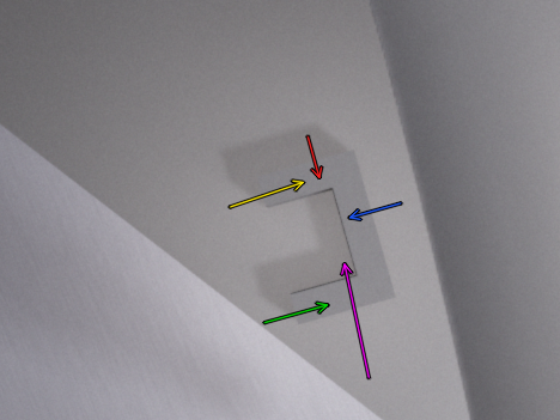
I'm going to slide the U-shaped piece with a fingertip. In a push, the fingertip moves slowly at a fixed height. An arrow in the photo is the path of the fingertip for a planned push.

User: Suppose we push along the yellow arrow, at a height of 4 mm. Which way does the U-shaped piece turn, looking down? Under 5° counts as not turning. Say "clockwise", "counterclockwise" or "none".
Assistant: clockwise
